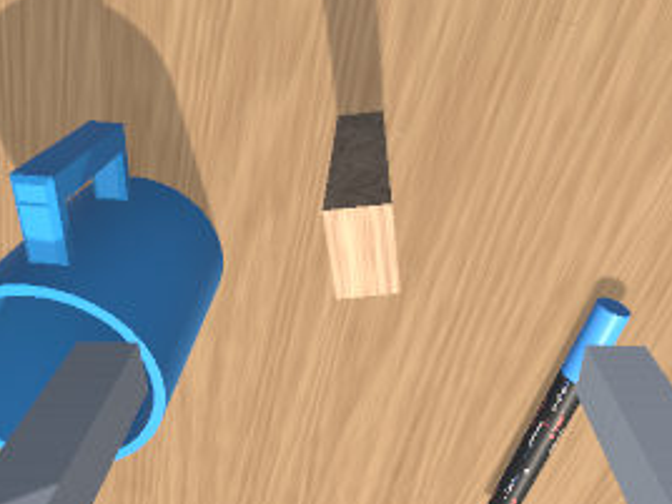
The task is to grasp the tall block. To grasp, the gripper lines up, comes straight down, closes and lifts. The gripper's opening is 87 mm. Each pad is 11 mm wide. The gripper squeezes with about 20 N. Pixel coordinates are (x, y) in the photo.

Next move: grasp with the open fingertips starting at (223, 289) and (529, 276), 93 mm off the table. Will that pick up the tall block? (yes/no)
yes
